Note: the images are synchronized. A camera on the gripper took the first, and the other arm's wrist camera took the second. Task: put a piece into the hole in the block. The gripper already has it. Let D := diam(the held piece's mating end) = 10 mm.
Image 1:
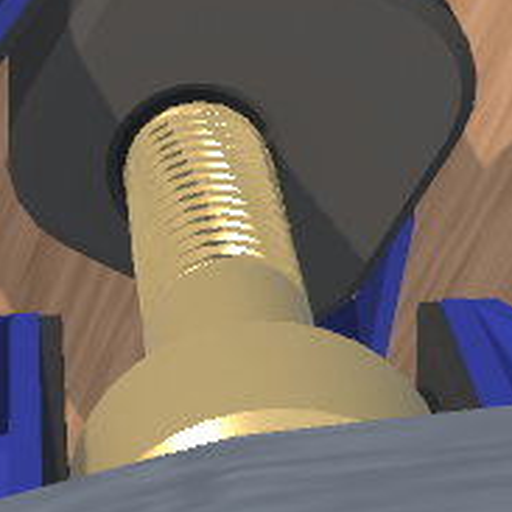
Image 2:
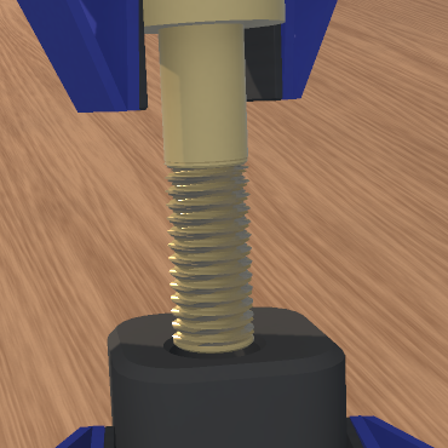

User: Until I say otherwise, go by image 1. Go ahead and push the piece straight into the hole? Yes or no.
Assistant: Yes. It's lined up and straight, so guide it straight in.
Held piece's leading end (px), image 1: [197, 167]
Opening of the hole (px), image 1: [197, 168]
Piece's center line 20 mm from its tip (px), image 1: [226, 319]
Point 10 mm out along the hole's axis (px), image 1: [210, 238]
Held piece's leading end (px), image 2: [213, 342]
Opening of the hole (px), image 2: [214, 343]
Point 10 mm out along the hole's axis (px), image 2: [211, 261]
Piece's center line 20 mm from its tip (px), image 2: [206, 175]
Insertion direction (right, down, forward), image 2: [0.05, 0.99, 0.16]
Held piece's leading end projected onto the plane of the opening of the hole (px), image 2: [213, 343]
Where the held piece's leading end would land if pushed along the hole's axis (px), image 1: [197, 166]
